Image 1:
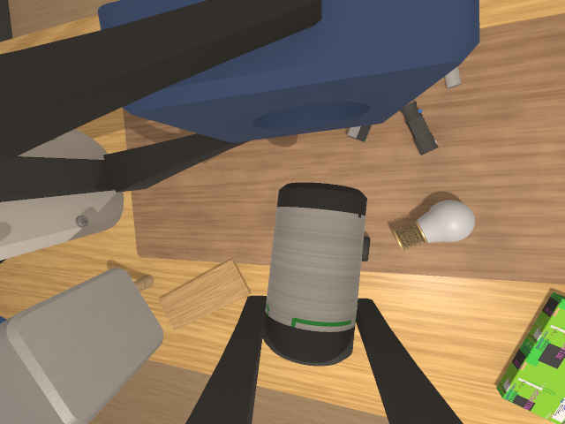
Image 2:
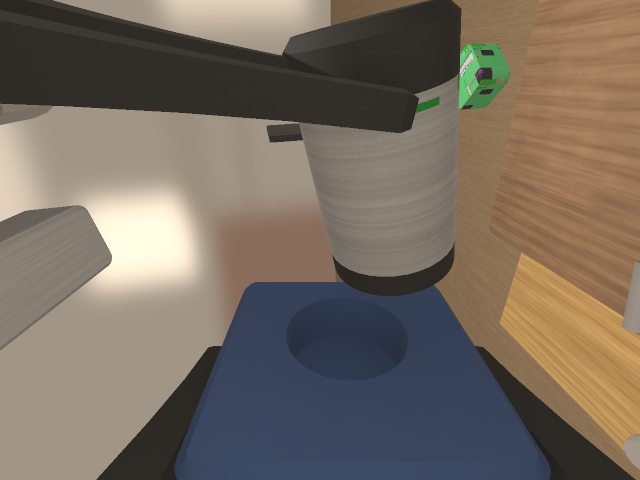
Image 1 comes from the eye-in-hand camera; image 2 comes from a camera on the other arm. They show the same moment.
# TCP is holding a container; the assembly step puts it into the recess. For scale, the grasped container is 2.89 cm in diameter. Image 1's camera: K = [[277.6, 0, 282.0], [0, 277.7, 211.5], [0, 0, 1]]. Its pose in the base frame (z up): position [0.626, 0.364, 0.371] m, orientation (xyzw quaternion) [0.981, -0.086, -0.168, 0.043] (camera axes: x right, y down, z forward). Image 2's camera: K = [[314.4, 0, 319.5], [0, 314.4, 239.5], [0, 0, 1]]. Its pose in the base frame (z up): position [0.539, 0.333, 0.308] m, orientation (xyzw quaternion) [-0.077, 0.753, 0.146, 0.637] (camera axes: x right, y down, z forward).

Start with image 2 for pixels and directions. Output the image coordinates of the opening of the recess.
[346, 331]

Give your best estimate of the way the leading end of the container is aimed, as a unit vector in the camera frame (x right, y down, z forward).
[0.21, 0.80, 0.55]

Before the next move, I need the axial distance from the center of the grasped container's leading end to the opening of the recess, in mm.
21.3

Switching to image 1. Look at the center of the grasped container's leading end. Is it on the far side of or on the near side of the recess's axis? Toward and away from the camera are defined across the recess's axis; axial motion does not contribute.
far side

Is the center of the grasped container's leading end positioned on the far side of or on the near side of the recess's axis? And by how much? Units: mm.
11.0 mm to the far side

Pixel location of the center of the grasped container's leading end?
[322, 189]

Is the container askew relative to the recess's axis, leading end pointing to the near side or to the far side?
far side

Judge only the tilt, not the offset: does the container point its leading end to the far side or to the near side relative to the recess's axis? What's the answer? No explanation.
far side

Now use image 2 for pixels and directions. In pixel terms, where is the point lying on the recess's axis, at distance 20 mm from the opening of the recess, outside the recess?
[348, 267]

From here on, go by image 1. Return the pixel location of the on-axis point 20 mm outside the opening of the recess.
[316, 188]

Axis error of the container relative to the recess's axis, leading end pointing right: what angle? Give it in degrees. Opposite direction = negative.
11

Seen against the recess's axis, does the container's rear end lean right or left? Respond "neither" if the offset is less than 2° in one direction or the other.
left

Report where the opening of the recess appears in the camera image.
[310, 117]

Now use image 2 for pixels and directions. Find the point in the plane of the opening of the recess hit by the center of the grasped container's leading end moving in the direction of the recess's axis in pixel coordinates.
[385, 327]

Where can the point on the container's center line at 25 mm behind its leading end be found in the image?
[381, 167]

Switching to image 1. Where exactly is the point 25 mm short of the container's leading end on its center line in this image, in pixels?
[314, 265]

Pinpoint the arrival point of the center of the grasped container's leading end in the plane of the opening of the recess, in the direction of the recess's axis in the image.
[316, 123]

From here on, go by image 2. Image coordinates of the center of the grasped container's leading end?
[392, 260]
